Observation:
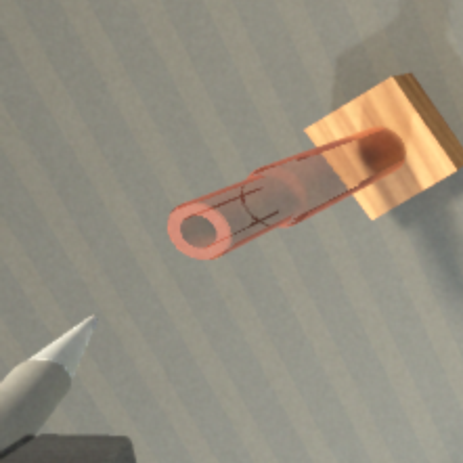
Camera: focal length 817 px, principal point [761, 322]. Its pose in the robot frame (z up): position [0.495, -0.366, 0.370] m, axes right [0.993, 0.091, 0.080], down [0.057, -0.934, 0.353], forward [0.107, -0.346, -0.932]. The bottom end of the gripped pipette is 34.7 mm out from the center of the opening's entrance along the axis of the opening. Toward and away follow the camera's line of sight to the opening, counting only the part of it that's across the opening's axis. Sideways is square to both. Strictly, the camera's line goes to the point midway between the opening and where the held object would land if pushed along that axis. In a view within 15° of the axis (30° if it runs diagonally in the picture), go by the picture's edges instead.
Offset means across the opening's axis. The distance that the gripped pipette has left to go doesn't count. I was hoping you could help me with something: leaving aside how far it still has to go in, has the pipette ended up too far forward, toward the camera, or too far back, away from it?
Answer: back

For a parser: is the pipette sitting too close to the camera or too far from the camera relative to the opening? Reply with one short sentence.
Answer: It is too far from the camera.

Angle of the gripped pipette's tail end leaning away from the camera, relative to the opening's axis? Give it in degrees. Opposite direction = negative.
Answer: -20

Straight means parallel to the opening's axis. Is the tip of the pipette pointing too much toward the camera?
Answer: No

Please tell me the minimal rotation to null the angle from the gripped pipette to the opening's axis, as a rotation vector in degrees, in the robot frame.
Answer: [3, -21, 0]

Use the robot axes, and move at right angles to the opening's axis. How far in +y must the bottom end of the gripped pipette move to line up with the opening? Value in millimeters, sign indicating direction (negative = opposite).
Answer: 6.7

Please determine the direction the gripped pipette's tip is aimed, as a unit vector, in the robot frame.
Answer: [-0.36, -0.05, -0.93]

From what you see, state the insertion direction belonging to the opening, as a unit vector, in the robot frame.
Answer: [0.00, 0.00, -1.00]

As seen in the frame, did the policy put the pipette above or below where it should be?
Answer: Below

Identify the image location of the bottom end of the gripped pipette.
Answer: [93, 319]

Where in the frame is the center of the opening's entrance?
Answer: [198, 231]

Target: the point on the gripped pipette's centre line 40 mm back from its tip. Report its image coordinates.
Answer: [17, 409]

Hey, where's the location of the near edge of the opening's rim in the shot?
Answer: [213, 224]

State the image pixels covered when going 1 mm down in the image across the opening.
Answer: 5.2

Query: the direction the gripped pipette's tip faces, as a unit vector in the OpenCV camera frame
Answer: [-0.44, -0.30, 0.85]

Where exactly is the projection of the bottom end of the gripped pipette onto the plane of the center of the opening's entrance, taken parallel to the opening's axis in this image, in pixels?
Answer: [204, 262]
